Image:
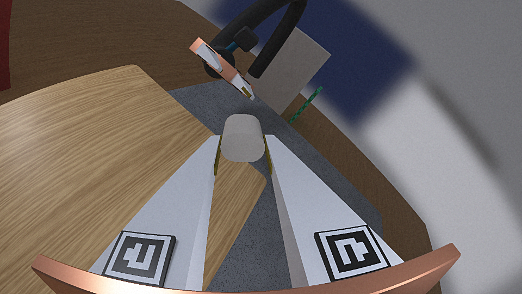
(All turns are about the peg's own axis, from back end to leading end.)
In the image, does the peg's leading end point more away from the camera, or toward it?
away

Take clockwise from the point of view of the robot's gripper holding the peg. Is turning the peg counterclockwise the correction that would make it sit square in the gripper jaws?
yes
